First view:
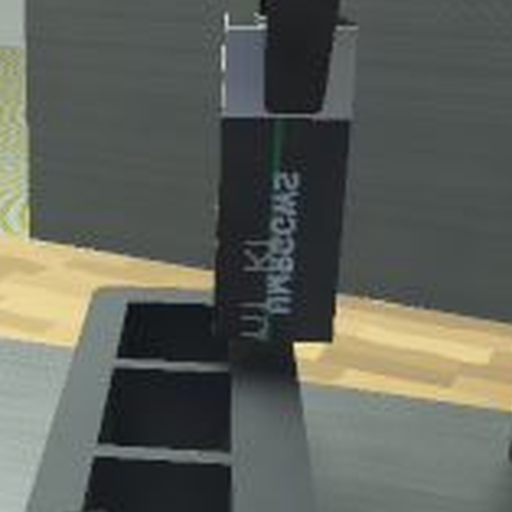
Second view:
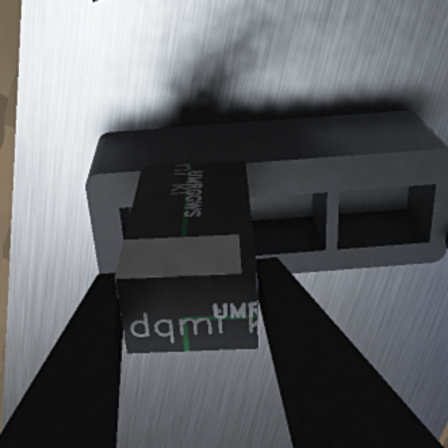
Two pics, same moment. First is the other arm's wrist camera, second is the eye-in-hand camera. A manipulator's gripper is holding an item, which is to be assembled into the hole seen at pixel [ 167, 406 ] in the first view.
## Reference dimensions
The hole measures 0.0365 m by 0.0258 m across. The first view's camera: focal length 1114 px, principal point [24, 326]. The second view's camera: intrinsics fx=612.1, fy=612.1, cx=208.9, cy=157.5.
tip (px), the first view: [268, 314]
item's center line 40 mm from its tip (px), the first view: [279, 136]
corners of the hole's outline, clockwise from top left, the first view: [113, 366], [230, 372], [231, 452], [96, 444]
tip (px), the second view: [196, 194]
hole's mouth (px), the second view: [278, 225]
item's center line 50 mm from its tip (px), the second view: [191, 281]
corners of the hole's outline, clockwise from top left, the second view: [229, 199], [327, 192], [325, 250], [232, 257]
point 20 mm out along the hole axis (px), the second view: [287, 255]
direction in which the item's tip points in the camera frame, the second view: [0.01, -0.43, 0.90]
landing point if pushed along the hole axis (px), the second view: [195, 182]
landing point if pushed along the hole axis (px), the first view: [266, 352]

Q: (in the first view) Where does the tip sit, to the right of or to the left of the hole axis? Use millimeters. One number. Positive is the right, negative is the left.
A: 20.4

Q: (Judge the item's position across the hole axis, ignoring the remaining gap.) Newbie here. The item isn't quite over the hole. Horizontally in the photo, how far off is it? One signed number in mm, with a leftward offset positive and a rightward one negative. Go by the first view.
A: -20.4 mm

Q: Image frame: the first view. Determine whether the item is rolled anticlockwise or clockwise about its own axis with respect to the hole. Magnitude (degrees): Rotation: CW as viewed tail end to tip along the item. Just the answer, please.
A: 0°

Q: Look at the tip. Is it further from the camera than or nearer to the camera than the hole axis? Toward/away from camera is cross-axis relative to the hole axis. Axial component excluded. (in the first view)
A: further

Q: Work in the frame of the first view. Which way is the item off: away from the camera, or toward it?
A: away

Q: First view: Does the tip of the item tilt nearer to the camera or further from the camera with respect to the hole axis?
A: nearer

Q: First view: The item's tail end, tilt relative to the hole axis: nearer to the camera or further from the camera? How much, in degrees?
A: further, 3°

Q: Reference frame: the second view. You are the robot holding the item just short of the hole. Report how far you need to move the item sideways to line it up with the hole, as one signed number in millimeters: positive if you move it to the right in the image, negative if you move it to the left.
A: +27.6 mm

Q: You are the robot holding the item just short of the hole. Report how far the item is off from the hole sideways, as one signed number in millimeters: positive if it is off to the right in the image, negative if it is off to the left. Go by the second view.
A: -27.6 mm
